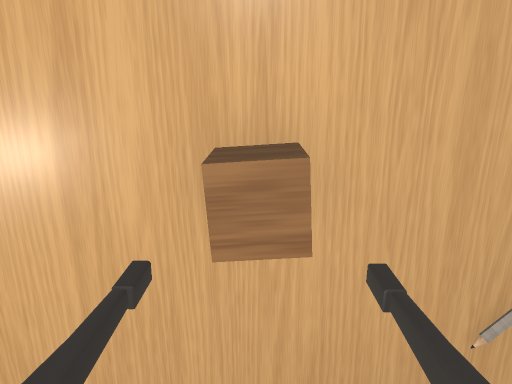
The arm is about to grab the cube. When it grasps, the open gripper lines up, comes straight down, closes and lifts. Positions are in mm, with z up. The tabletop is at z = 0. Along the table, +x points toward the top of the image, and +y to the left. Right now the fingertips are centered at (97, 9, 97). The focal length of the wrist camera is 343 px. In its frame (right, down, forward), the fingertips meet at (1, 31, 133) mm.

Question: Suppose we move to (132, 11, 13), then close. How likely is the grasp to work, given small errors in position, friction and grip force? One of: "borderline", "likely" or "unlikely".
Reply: borderline

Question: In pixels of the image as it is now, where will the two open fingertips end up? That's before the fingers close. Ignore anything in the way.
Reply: (185, 146) and (325, 148)

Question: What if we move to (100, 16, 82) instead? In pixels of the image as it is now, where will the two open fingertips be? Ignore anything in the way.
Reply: (143, 246) and (338, 248)

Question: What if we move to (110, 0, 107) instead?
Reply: (163, 250) and (402, 253)

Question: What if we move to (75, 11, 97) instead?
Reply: (150, 318) and (356, 321)

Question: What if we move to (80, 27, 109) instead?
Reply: (94, 327) and (320, 330)
